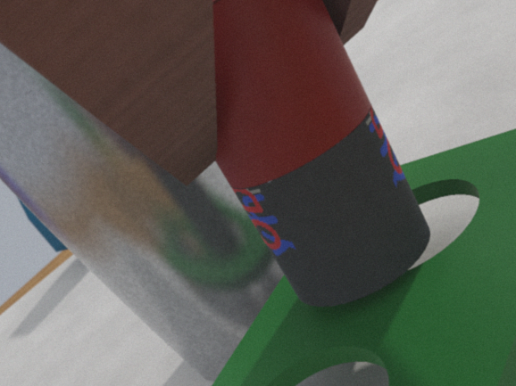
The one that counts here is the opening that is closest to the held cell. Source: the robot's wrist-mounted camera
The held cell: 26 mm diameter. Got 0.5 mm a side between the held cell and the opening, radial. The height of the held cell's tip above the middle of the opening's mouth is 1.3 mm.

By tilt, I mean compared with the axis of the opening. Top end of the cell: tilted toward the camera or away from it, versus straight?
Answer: Away

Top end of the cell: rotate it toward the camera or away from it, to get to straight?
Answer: Toward

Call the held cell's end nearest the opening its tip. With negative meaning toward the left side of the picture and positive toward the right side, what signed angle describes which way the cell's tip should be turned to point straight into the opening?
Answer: +6°

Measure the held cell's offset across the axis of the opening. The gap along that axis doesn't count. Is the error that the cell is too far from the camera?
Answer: No

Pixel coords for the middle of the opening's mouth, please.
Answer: [406, 228]

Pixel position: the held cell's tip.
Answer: [361, 261]

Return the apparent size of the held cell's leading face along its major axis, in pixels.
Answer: 148

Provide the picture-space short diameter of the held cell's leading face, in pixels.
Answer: 64

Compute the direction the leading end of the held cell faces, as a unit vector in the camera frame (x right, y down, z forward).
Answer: [0.50, 0.76, 0.42]

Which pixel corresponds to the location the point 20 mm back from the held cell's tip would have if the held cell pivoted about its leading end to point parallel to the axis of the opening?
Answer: [300, 173]

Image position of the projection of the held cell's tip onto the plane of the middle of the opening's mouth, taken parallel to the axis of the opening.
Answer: [365, 266]
